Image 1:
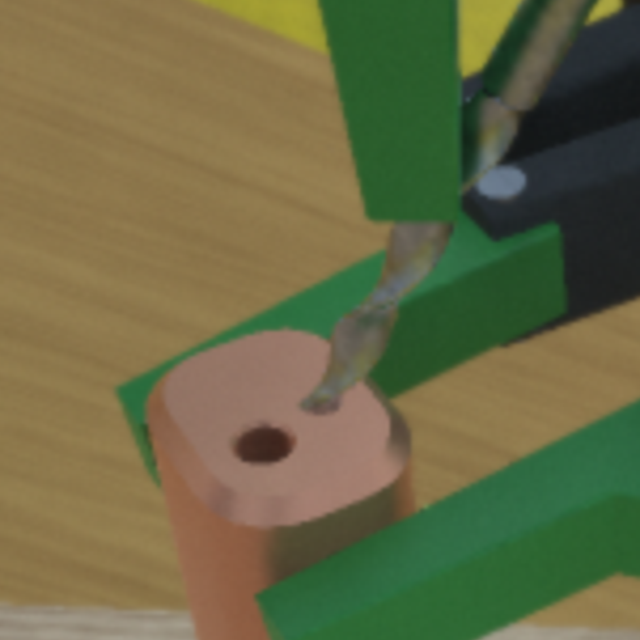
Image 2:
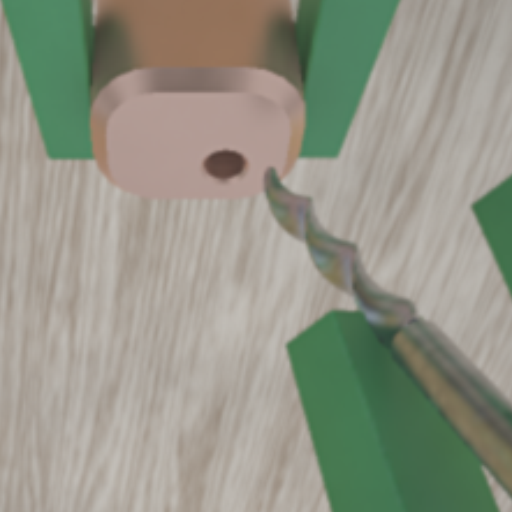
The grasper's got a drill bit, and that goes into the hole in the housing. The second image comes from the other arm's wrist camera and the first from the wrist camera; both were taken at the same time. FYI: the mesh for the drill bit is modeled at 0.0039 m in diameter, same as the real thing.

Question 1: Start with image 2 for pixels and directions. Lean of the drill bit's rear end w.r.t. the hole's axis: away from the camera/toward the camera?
toward
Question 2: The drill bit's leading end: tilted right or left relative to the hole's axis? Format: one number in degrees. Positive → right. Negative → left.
-17
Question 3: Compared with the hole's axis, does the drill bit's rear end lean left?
no
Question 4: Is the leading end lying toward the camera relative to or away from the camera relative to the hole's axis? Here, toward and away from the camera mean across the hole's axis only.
toward
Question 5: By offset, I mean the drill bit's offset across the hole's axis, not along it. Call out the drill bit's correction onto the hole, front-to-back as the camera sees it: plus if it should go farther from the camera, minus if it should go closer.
+3 mm
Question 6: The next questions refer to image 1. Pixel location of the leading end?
(319, 405)
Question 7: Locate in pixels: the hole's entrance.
(263, 442)
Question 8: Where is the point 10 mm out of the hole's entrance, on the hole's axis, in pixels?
(247, 341)
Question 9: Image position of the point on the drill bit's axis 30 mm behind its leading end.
(509, 84)
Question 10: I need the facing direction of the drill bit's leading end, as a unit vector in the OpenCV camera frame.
[-0.49, 0.56, 0.67]
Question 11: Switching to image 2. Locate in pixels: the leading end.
(271, 184)
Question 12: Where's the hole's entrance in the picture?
(224, 167)
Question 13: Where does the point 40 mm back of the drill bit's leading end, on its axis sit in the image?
(493, 429)
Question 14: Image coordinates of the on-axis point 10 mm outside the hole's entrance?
(229, 241)
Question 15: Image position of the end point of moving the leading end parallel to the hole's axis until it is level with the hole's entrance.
(267, 144)
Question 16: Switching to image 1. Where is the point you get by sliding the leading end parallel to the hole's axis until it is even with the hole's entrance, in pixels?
(325, 458)
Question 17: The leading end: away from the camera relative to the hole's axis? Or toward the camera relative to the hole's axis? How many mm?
toward, 3 mm
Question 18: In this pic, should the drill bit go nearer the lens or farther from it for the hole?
Farther
